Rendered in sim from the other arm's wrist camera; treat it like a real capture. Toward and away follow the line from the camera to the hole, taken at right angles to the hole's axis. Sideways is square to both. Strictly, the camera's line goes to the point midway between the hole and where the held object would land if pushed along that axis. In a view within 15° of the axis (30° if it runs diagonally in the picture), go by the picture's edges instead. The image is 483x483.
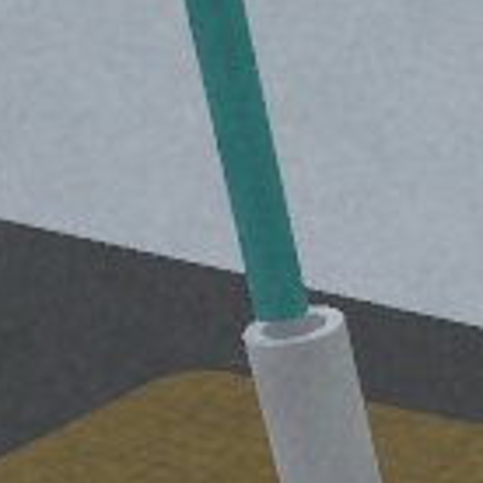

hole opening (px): (294, 325)
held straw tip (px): (282, 313)
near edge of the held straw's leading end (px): (284, 321)
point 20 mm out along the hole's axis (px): (251, 147)
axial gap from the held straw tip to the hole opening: 3.8 mm
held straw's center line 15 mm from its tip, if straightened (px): (249, 175)
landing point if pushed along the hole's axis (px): (290, 346)

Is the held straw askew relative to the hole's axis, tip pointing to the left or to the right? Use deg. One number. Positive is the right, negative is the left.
-1

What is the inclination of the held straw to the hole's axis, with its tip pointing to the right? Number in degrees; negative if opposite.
-1

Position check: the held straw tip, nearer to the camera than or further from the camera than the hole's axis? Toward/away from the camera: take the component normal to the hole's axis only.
nearer

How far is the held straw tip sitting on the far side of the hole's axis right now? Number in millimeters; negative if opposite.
-5.4
